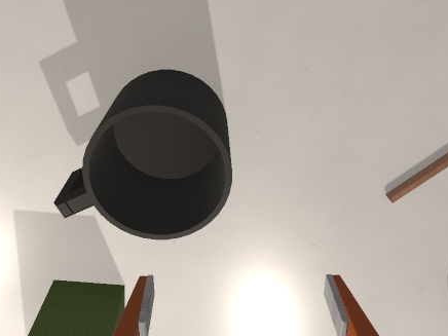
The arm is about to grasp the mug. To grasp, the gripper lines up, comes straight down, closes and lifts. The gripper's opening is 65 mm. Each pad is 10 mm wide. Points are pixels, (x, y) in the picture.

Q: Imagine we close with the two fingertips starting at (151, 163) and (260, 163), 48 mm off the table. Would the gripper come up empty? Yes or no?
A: No
